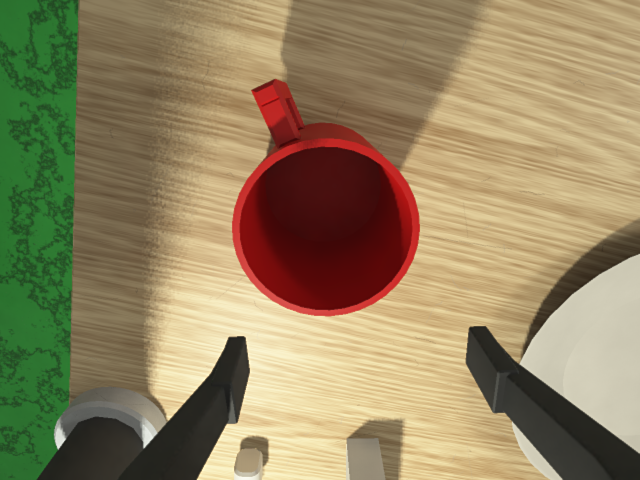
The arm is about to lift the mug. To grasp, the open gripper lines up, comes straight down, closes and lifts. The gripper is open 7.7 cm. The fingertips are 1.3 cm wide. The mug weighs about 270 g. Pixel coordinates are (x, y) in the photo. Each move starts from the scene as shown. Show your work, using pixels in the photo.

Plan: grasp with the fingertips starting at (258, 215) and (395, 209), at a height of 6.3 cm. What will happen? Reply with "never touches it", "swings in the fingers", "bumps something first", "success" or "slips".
Way in: a finger hits the mug at (236, 254).
Answer: bumps something first

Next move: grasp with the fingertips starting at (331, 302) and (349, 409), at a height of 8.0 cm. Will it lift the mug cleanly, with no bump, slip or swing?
Way in: a finger hits the mug at (346, 312).
Answer: No.
